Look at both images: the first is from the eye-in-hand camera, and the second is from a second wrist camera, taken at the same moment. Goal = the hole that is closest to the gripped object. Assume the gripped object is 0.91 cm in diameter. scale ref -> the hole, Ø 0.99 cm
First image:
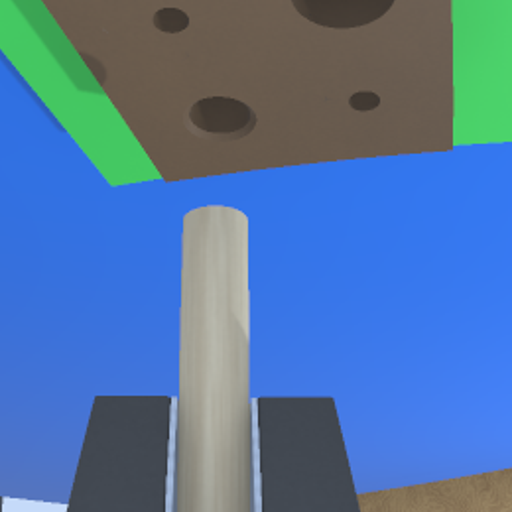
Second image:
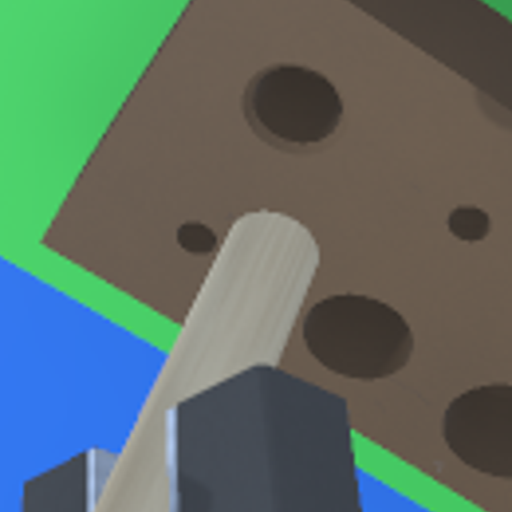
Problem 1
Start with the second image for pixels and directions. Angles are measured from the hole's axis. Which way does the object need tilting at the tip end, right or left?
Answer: Left

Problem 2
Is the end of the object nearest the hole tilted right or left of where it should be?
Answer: right

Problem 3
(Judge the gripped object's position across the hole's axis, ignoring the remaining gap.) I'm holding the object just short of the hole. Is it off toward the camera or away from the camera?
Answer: It's off away from the camera.
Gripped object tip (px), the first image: [215, 221]
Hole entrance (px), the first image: [219, 120]
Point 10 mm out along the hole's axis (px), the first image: [217, 170]
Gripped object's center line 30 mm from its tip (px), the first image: [213, 432]
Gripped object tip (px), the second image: [273, 249]
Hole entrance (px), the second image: [295, 110]
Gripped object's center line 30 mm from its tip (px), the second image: [175, 467]
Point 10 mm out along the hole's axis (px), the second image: [274, 161]
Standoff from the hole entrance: 21 mm
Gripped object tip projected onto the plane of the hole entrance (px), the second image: [317, 133]
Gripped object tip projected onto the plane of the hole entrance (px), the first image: [219, 106]

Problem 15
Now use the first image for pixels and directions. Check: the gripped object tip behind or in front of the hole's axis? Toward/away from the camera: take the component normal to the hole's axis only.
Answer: In front

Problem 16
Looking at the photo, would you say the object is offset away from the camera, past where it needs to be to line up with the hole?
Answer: No

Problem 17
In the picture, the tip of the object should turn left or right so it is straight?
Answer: right

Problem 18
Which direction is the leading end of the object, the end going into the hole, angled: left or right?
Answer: left
